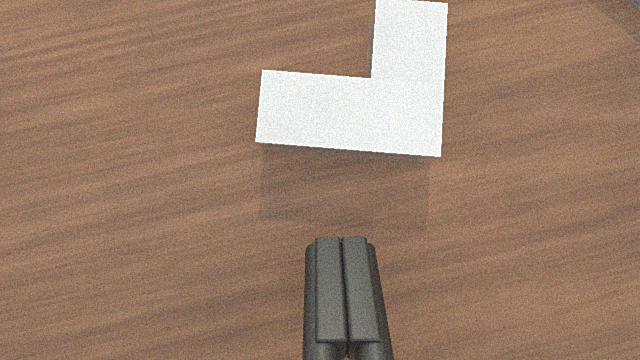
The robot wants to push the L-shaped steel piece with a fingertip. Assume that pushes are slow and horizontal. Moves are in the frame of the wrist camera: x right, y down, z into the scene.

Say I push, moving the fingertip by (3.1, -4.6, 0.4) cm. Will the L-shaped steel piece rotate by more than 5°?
Yes
